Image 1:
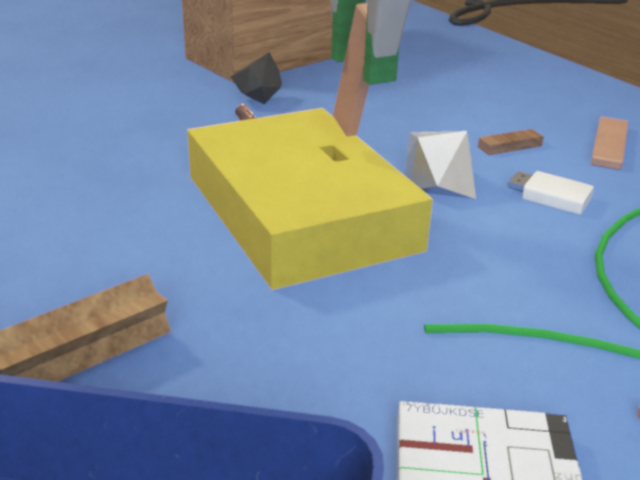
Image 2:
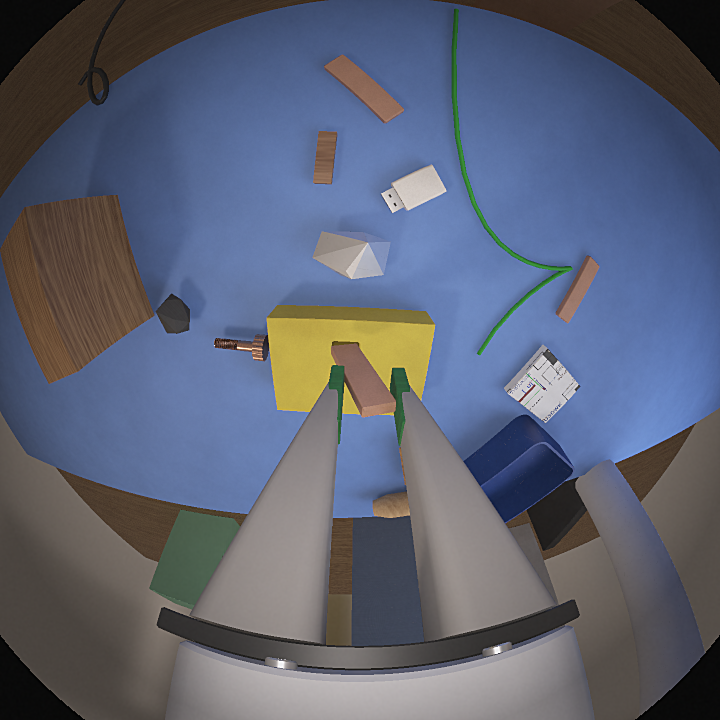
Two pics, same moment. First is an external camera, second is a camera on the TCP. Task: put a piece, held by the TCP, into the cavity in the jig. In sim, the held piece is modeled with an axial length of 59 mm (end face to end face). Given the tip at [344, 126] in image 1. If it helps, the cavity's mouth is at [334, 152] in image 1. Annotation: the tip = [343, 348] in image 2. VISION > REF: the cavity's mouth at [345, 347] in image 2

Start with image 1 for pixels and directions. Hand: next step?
Swing the piece's back end 8 degrees to the left and 16 degrees further from the camera, pivoting on its tip. Shift the piece 4.1 mm to the left and 3.0 mm nearer to the camera. Then push it straight in.

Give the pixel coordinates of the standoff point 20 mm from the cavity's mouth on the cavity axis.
[335, 111]

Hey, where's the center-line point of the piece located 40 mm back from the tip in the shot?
[361, 52]

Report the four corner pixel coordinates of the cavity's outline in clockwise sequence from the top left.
[318, 146], [332, 143], [350, 158], [335, 161]

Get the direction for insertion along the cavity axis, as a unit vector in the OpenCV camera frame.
[-0.03, 0.85, 0.53]

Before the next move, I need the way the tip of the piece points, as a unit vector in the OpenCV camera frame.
[-0.15, 0.66, 0.73]

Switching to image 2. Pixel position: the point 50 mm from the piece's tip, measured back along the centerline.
[373, 398]

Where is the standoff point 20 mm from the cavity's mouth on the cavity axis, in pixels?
[343, 362]

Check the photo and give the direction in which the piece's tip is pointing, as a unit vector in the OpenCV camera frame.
[-0.31, -0.47, 0.83]

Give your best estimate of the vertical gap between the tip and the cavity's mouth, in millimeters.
11.7 mm

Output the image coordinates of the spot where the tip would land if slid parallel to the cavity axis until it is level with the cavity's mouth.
[344, 339]

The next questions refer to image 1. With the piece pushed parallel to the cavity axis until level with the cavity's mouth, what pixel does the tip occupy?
[343, 149]
